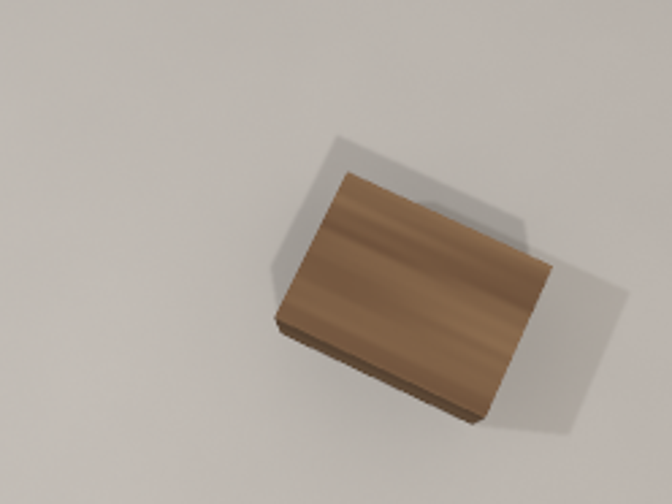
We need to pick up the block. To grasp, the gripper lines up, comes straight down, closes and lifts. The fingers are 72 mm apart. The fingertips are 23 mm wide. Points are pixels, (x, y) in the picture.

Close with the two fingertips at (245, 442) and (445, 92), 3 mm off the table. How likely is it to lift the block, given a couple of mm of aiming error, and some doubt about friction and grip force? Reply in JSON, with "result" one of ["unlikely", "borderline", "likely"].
{"result": "likely"}
